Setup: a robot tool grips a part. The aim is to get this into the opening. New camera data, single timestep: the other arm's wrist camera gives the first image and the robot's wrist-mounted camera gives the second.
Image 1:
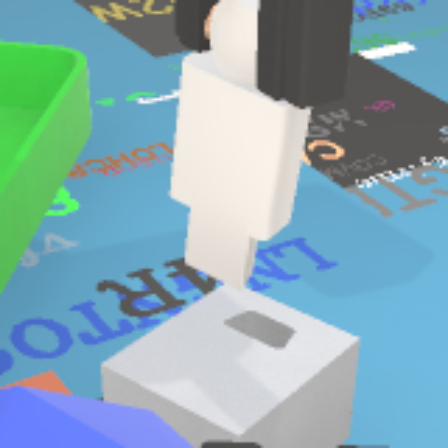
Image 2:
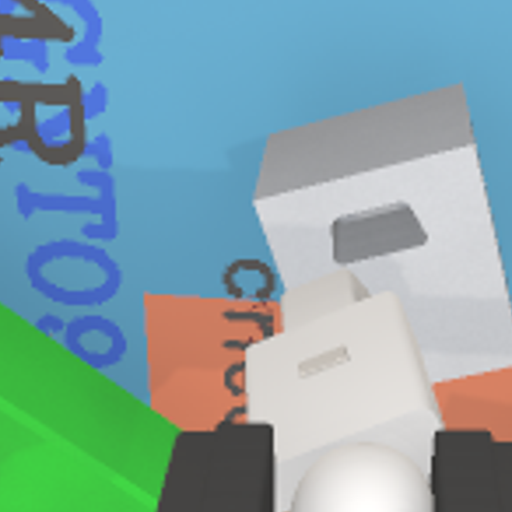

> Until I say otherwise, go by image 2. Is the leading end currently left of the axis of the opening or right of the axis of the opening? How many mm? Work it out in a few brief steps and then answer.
Leading end at [322, 298], opening at [375, 232]
Gap along the axis ≈ 11.2 mm
Pushed straight in, it lands at [325, 260]
Its miss has a component of 48.5 px left
Scale that way ≈ 6.73 px/mm
Offset = 48.5 / 6.73 = 7.2 mm
=> left, 7.2 mm

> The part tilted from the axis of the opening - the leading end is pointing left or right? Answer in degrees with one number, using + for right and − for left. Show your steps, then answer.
Leading end at [322, 298]
30 mm back along its center line: [344, 419]
If it were straight, that would be at [310, 428]
The difference has a component of 33.6 px right
At about 8.54 px/mm, that's 33.6 / 8.54 = 3.9 mm
Its back end leans asin(3.9 / 30) = 7° that way, so its leading end points left
=> -7

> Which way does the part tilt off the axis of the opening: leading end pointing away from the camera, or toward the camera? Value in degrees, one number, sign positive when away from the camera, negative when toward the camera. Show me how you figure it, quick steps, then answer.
If it were straight, the part would be seen about 31° from end-on
It's seen about 29° from end-on
Its back end leans 31 - 29 = 2° toward the camera, so its leading end points away from the camera
=> +2

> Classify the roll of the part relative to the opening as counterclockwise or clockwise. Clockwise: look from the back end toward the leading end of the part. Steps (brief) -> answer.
Across its leading end, its midline runs from [281, 314] to [363, 281]
Matched to the opening, that would run from [280, 311] to [364, 285]
So it's rolled about 6° counterclockwise
=> counterclockwise

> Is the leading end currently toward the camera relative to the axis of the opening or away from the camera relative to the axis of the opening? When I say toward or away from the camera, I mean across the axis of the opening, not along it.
away
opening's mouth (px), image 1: [262, 328]
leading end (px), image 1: [221, 269]
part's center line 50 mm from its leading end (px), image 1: [256, 18]
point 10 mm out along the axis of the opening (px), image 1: [263, 284]
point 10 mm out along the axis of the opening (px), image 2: [375, 265]
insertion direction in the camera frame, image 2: [0.02, -0.59, 0.81]
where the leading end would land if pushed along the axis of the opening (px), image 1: [220, 317]

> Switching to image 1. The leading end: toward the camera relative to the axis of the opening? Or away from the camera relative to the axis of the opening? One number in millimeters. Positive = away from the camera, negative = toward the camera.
+3.1
